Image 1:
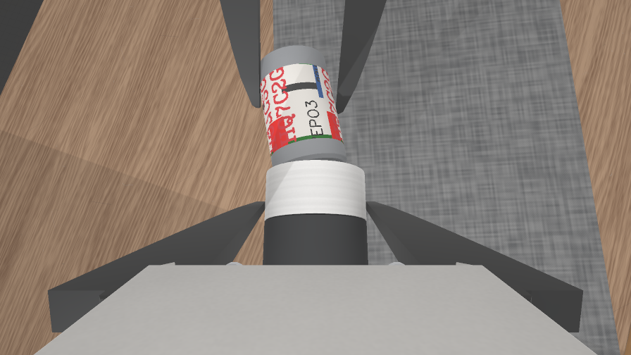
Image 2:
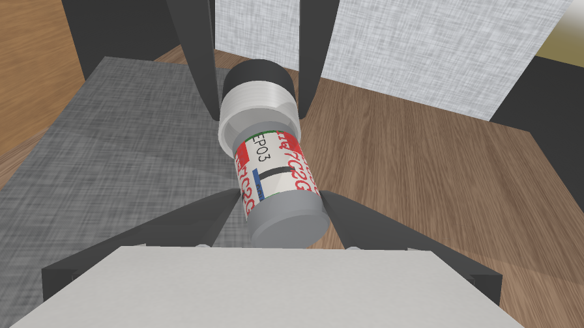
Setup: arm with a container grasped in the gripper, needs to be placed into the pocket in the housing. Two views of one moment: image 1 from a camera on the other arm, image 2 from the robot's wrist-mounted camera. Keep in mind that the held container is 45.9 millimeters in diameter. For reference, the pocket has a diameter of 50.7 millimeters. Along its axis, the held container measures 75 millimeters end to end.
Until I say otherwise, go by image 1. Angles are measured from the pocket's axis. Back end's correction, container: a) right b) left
a
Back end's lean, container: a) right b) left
b
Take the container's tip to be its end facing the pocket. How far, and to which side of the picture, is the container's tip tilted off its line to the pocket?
10.5° to the right
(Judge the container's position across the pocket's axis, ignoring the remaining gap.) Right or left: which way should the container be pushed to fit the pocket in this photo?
It should be pushed to the right.
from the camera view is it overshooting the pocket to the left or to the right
to the left
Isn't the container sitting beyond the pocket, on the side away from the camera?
Yes
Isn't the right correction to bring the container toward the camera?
Yes
